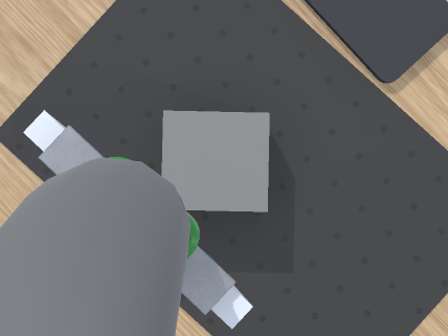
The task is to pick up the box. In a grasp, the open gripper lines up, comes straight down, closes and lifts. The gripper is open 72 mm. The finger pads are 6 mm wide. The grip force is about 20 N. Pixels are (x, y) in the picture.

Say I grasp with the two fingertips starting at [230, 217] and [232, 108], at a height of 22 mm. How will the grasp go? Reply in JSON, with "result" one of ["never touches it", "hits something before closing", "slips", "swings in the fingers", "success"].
{"result": "success"}
